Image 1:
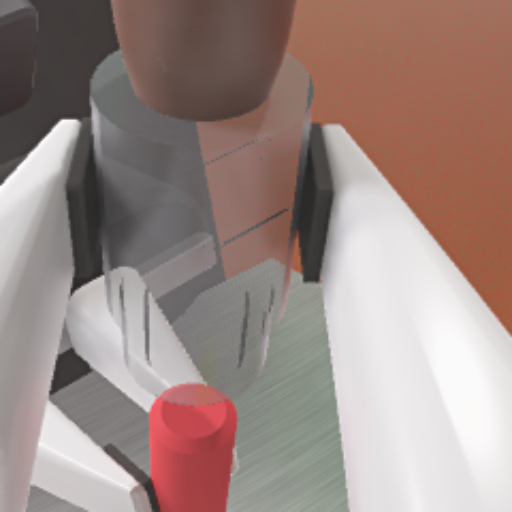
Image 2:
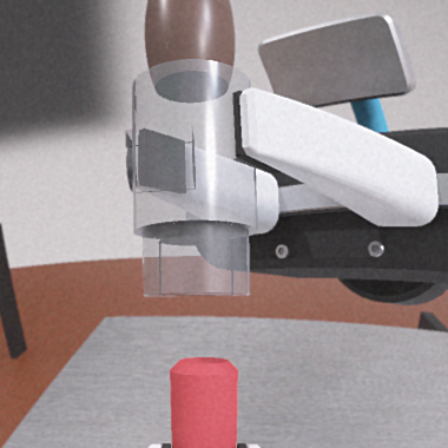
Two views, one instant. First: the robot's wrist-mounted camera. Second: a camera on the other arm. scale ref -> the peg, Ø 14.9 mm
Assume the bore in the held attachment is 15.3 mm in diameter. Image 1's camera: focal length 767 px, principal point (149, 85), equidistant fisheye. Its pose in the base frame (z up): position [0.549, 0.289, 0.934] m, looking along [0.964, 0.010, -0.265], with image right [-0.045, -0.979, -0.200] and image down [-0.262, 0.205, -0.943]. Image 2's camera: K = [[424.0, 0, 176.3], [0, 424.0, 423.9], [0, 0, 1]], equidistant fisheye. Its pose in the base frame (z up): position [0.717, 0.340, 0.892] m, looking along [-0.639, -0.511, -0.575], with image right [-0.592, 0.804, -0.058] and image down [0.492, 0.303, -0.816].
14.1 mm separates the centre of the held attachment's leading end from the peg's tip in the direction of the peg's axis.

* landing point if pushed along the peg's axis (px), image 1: (192, 400)
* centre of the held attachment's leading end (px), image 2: (196, 295)
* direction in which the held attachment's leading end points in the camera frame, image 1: [0.02, 0.85, 0.52]
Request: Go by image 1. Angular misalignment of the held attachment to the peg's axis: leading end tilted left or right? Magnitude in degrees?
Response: 0°
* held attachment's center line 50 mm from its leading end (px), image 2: (191, 81)
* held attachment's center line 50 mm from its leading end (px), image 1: (202, 68)
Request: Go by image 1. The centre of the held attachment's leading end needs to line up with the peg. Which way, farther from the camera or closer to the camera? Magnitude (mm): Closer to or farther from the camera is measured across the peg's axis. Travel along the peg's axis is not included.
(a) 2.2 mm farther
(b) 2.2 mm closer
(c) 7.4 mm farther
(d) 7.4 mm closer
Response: b
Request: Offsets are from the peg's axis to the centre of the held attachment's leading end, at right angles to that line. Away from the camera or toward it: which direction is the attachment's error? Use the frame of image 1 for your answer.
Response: Away from the camera.
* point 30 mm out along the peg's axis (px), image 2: (201, 222)
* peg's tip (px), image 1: (193, 411)
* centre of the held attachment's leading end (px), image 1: (194, 349)
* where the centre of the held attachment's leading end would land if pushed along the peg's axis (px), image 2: (197, 361)
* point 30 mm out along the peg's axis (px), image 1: (197, 289)
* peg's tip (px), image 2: (203, 360)
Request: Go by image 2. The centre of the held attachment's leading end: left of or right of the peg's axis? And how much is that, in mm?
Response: left, 1.3 mm
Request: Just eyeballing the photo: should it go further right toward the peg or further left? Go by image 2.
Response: It should go further right.
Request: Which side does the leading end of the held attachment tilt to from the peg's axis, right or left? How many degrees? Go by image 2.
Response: 0°
